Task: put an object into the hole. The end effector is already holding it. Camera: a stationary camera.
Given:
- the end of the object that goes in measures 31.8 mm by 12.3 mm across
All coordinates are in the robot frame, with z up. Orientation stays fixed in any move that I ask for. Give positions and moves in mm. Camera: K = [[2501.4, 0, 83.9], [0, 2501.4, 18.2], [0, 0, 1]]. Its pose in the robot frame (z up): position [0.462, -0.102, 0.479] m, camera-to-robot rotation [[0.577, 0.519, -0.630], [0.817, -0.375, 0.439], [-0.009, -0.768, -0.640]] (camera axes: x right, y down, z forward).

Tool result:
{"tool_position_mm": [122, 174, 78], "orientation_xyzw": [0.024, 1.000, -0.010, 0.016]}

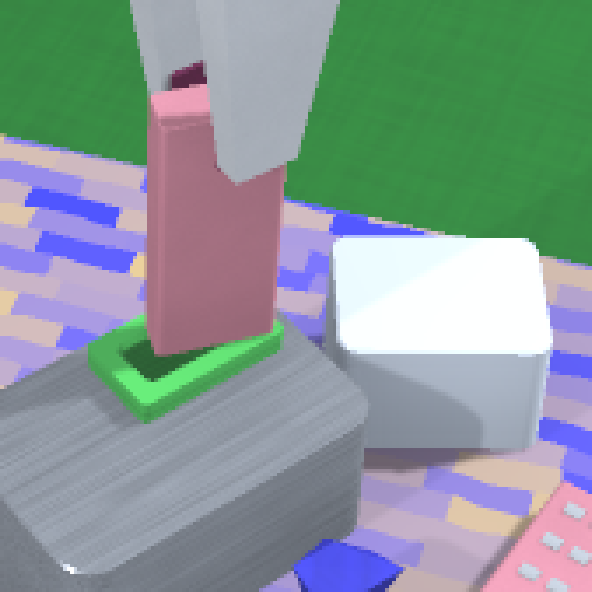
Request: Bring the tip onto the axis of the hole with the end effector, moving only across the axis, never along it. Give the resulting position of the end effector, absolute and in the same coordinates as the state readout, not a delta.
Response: [120, 168, 78]
